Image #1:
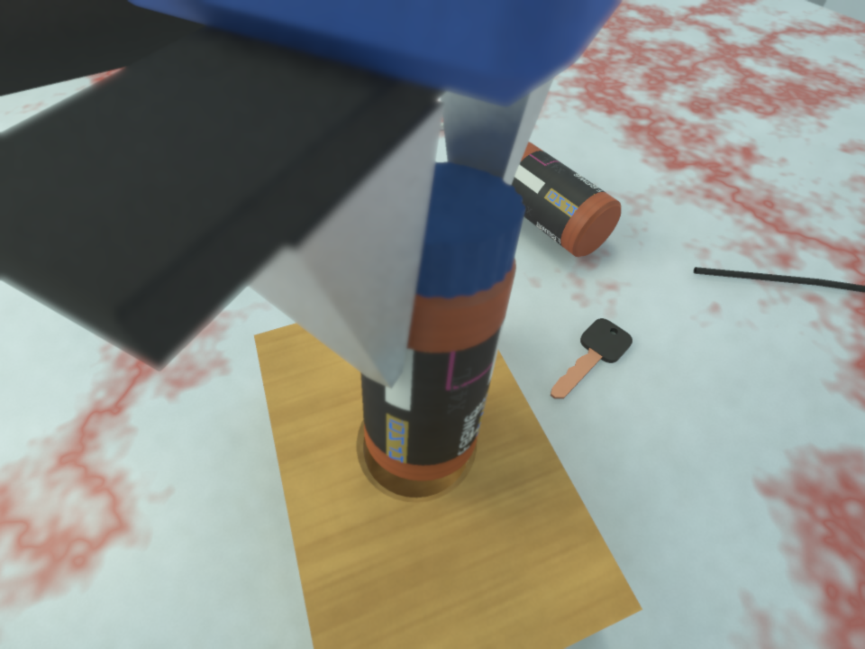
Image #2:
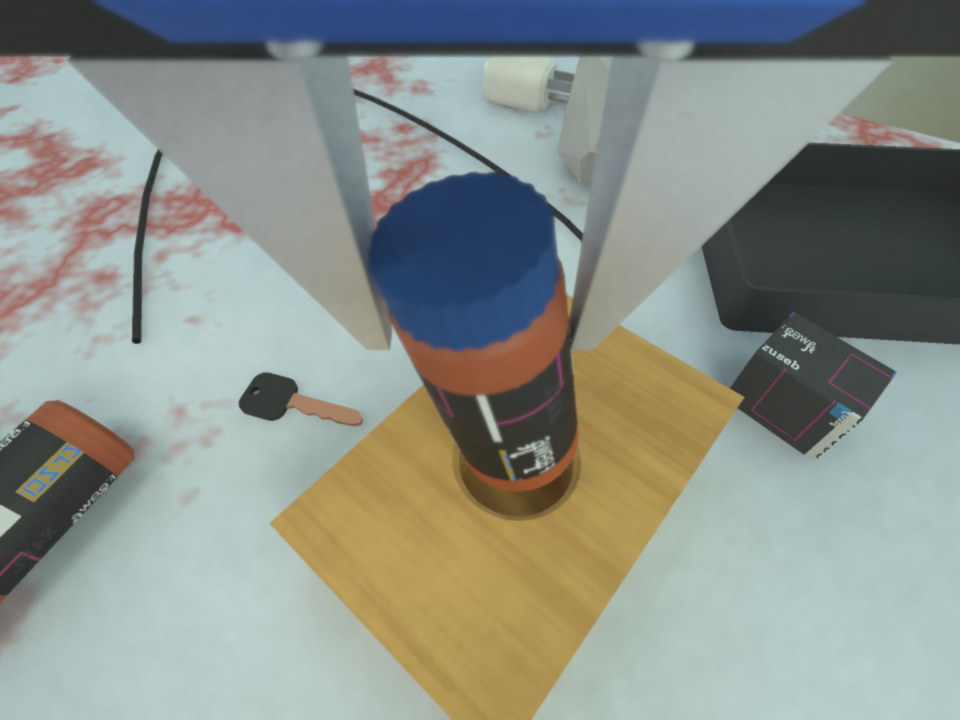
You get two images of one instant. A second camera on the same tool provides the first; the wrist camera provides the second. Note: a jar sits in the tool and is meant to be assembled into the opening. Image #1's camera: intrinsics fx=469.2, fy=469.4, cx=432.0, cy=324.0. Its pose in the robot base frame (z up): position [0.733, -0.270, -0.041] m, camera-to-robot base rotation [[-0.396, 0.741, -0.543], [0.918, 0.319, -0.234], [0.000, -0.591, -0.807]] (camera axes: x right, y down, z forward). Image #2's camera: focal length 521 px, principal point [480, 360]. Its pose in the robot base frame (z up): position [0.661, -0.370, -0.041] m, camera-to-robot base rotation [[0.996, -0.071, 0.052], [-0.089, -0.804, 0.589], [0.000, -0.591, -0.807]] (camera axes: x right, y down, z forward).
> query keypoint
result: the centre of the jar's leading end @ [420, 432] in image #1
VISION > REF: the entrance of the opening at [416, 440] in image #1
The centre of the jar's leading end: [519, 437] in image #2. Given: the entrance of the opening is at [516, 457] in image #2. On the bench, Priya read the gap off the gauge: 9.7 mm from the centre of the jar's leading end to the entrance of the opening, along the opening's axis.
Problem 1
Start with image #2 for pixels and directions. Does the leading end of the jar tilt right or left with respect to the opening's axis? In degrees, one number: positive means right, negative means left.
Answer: 10.7
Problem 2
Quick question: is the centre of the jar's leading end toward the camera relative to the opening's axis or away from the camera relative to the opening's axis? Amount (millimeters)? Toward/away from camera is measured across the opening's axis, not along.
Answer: Away, 2.0 mm
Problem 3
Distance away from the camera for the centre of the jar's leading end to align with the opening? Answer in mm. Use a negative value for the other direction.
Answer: -2.0
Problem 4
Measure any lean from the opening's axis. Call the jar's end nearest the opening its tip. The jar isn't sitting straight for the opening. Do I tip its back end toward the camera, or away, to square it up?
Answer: Away
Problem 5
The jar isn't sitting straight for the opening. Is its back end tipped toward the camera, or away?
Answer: Toward
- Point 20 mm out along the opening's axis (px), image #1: [414, 414]
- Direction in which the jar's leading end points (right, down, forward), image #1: [-0.07, 0.73, 0.68]
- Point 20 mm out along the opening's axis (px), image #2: [520, 426]
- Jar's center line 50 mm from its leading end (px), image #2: [489, 339]
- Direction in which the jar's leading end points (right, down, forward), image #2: [0.19, 0.56, 0.81]
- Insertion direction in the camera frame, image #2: [0.00, 0.59, 0.81]
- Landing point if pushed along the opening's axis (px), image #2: [517, 451]
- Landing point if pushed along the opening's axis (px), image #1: [421, 444]
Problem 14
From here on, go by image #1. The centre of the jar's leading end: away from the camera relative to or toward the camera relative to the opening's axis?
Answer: Toward
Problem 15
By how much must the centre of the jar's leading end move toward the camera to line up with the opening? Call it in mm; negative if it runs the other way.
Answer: -1.4
